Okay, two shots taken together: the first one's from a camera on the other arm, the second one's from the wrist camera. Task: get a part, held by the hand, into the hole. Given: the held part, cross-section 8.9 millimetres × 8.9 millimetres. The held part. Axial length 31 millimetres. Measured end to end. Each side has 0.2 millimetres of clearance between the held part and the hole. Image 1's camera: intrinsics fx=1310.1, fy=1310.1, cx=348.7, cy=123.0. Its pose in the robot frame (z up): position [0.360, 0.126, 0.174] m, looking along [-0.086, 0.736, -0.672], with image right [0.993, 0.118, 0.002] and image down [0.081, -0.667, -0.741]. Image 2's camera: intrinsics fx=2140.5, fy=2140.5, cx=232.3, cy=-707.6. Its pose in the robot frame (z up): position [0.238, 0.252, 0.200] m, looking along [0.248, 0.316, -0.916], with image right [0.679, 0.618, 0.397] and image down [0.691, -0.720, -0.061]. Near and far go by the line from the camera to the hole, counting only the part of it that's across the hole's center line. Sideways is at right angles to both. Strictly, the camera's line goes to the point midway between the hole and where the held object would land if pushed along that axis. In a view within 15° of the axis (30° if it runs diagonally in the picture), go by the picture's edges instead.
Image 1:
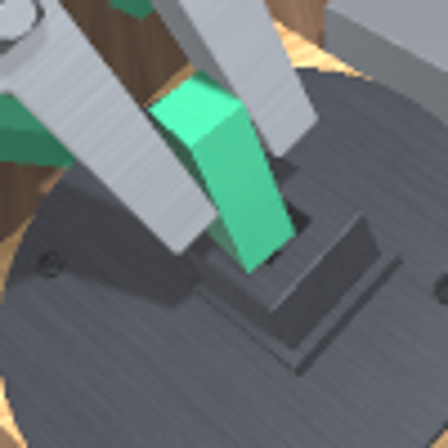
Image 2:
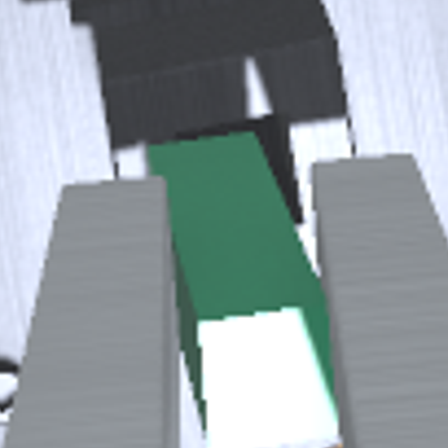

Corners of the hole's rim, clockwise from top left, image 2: (174, 134), (284, 112), (303, 223), (192, 246)
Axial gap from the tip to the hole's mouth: 1.4 mm
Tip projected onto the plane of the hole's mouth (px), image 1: (255, 240)
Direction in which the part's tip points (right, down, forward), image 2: [-0.15, 0.01, 0.99]

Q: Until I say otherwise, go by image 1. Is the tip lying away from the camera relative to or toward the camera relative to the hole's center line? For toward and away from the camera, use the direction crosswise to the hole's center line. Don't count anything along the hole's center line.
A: Toward
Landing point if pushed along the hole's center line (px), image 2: (203, 186)

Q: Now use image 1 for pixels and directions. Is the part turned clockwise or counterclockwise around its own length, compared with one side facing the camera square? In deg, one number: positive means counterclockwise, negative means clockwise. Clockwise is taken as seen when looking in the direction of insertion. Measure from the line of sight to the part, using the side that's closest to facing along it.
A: +19

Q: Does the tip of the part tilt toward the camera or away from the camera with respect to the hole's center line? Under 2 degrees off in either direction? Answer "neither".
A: neither
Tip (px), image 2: (204, 193)
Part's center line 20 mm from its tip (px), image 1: (218, 157)
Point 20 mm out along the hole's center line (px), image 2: (263, 289)
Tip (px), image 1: (252, 235)
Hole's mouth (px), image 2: (238, 179)

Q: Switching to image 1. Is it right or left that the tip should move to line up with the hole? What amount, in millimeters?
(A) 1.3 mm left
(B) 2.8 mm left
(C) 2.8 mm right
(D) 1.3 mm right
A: C

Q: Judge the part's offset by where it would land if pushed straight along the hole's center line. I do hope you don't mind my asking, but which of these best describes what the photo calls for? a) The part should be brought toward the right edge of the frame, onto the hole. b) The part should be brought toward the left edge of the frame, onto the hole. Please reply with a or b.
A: a
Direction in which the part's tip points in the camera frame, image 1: [0.17, 0.59, 0.79]

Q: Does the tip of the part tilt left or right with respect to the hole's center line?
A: Left

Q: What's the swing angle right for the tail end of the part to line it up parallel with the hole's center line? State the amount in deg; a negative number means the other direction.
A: -4
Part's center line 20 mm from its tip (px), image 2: (243, 303)

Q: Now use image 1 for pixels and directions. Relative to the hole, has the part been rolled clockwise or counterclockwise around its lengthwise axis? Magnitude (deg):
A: Clockwise, 5 degrees

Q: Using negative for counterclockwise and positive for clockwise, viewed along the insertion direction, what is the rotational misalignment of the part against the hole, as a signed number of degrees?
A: +5°
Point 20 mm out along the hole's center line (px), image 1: (229, 153)
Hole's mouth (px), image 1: (269, 226)
